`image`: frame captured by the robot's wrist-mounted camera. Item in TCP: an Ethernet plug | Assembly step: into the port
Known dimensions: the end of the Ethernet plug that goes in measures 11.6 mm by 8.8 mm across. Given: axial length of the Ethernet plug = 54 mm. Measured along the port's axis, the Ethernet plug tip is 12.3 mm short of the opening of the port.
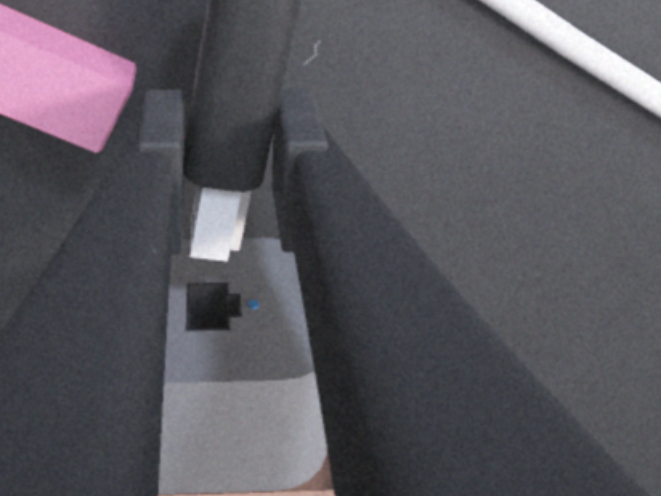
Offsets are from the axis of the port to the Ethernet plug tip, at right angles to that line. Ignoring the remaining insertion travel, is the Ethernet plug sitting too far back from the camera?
Yes.

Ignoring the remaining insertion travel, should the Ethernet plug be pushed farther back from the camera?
No.

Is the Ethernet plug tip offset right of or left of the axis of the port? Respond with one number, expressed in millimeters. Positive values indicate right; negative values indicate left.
0.1

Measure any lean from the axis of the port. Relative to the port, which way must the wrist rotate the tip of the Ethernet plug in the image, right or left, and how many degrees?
Right, 9 degrees

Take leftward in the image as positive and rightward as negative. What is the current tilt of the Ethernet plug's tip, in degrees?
9°

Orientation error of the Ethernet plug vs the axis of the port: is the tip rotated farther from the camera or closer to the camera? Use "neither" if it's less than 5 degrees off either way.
neither
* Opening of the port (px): (207, 306)
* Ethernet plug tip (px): (208, 239)
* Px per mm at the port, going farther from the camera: 3.7
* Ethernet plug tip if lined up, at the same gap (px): (207, 250)
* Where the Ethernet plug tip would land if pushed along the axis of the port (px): (208, 294)
